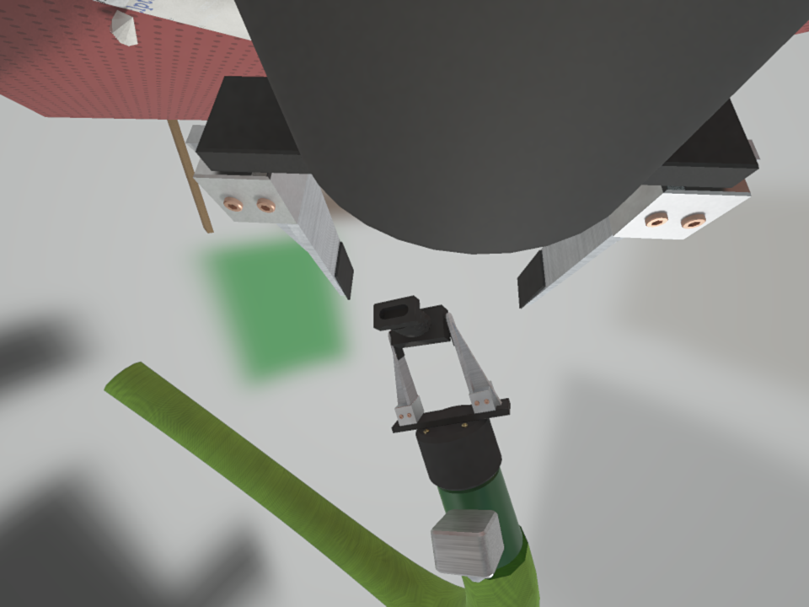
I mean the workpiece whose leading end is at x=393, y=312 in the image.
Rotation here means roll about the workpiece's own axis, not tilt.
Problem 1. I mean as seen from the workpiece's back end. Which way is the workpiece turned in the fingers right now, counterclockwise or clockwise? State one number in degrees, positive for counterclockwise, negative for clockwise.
7
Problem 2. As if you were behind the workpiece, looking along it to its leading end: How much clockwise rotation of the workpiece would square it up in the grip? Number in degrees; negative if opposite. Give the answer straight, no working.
7
